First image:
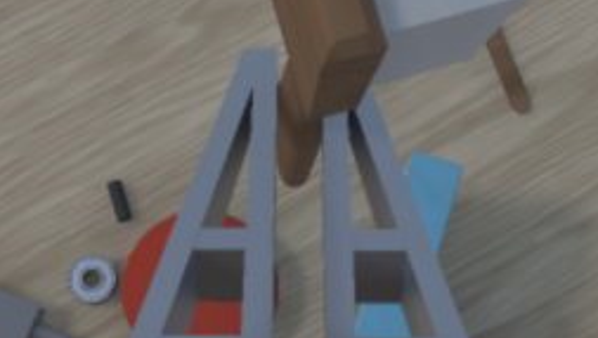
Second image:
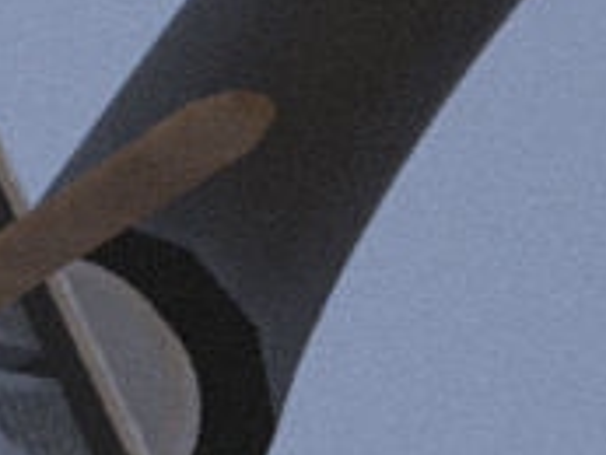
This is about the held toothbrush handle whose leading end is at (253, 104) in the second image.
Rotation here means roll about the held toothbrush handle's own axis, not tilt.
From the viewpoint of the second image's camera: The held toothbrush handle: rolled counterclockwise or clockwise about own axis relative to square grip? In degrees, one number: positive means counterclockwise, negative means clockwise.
-16

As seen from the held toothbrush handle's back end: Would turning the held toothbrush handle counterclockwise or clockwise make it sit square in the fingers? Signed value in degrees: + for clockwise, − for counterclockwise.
16

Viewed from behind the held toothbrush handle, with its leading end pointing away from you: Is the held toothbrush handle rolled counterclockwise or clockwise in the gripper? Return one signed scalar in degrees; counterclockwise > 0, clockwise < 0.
16

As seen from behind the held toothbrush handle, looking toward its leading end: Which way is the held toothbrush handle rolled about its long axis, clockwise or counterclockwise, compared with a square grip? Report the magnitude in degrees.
16° counterclockwise
